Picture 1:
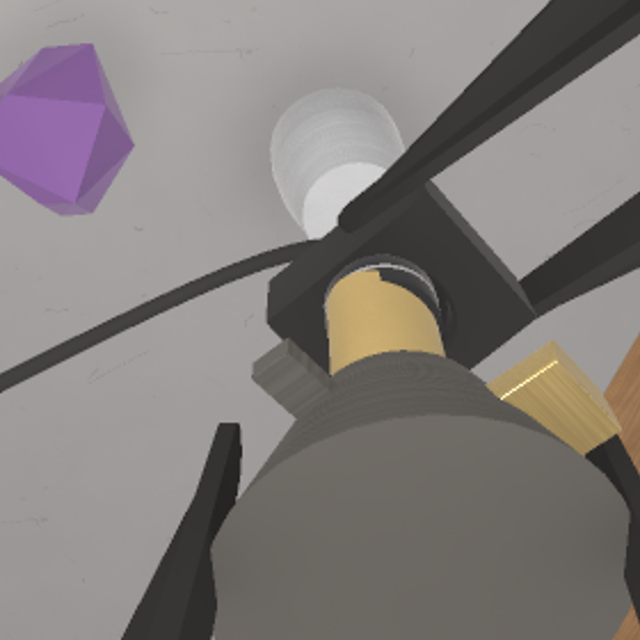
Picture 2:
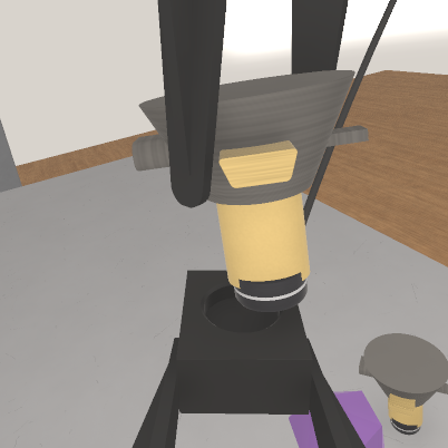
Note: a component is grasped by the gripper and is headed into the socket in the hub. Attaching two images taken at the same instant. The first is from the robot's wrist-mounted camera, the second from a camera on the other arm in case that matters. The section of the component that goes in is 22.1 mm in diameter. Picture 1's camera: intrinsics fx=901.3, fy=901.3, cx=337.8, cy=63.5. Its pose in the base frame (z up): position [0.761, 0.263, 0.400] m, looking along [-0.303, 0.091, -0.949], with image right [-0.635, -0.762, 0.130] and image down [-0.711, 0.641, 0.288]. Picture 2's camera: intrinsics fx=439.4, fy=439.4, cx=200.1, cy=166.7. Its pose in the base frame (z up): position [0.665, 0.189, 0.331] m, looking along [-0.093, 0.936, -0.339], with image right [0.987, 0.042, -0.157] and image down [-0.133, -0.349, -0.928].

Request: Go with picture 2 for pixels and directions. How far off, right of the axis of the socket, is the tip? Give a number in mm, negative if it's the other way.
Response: 9.2
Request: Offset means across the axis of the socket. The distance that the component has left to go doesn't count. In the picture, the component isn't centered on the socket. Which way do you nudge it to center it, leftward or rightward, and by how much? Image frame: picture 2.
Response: Leftward, 9.2 mm
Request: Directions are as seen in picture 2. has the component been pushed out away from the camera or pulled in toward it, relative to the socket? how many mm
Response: pulled in toward the camera, 2.0 mm
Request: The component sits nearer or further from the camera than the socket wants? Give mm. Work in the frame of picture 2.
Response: Nearer, 2.0 mm.
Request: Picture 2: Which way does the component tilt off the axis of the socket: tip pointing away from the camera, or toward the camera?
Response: Toward
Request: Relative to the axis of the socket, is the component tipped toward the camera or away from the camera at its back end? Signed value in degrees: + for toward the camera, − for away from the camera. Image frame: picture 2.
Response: -5
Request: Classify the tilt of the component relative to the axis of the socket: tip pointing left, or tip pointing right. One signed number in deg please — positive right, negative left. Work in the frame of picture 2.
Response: 8
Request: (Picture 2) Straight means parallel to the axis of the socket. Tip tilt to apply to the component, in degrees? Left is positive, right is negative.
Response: +8°
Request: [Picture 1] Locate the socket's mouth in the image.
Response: [394, 324]
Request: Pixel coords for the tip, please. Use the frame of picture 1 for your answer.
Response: [379, 300]
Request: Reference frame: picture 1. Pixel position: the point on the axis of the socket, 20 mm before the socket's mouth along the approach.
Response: [405, 377]
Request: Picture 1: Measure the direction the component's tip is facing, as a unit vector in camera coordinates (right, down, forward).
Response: [-0.05, -0.36, 0.93]
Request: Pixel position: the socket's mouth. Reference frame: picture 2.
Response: [241, 304]
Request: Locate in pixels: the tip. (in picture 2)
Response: [271, 292]
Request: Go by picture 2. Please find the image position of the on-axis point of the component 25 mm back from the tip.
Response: [260, 216]
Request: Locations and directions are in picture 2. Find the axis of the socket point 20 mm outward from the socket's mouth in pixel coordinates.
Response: [241, 249]
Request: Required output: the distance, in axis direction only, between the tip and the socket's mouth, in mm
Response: 6.5 mm
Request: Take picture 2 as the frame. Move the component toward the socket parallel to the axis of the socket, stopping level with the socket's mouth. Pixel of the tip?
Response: [270, 310]
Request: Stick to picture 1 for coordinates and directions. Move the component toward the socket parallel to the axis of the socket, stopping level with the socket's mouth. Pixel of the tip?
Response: [376, 286]
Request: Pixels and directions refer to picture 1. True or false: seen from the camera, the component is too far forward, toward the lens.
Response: True
